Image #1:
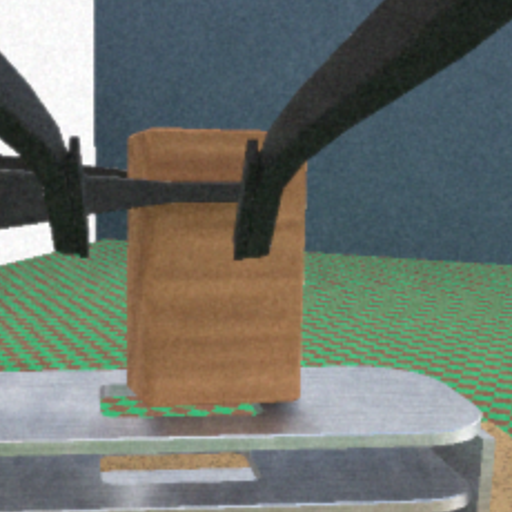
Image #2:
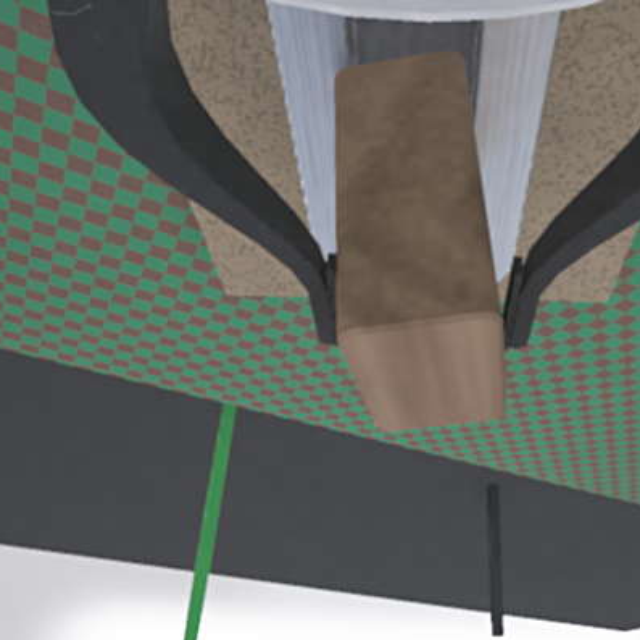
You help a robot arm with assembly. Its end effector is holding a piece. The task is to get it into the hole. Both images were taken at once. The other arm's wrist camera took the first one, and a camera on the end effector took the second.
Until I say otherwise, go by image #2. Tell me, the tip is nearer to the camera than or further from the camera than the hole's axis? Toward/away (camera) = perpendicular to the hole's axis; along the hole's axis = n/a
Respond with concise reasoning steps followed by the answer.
Image #2: tip at (410, 132), hole at (413, 96)
Image #1: tip at (210, 393), hole at (178, 398)
Let g be the gap along the axis, d the offset away from image #2's camera, and s the offset to the right in image #2
s ≈ -0.6 mm
In image #2 it looks 7.4 mm out along the axis: 0.62 g + 0.78 d = 7.4
In image #1 it looks 1.5 mm out along the axis: 0.95 g + 0.03 d + 0.3 s = 1.5
Solving: g = 1.5 mm, d = 8.3 mm
=> further
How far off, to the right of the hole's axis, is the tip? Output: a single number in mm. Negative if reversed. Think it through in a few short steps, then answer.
Tip at (410, 132), hole at (413, 96)
Gap along the axis ≈ 1.5 mm
Pushed straight in, it lands at (410, 127)
Its miss has a component of 2.6 px to the left
Scale that way ≈ 4.51 px/mm
Offset = 2.6 / 4.51 = 0.6 mm
=> -0.6
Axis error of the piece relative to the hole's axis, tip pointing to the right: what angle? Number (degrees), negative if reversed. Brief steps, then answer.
Tip at (410, 132)
50 mm back along its center line: (425, 316)
If it were straight, that would be at (403, 315)
The difference has a component of 22.0 px to the right
At about 5.22 px/mm, that's 22.0 / 5.22 = 4.2 mm
Its back end leans asin(4.2 / 50) = 5° that way, so its tip points to the left
=> -5
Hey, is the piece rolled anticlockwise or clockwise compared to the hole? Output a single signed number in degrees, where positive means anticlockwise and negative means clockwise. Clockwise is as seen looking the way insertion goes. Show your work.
Across its tip, its midline runs from (354, 141) to (466, 123)
Matched to the hole, that would run from (353, 134) to (466, 129)
So it's rolled about 8° anticlockwise
=> 8
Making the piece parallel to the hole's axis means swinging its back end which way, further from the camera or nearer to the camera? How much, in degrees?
0°
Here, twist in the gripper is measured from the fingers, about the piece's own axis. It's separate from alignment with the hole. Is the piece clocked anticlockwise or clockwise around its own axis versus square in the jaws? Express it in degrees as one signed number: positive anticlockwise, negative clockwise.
8
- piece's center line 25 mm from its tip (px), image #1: (212, 295)
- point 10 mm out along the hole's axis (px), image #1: (178, 360)
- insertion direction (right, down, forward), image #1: [-0.01, 0.98, 0.20]
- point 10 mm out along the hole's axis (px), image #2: (412, 129)
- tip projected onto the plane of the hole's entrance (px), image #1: (210, 399)
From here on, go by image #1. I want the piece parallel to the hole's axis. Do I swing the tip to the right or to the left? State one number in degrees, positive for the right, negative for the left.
0
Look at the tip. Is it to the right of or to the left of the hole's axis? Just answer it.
right
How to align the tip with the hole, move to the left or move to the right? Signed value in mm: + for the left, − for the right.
8.2
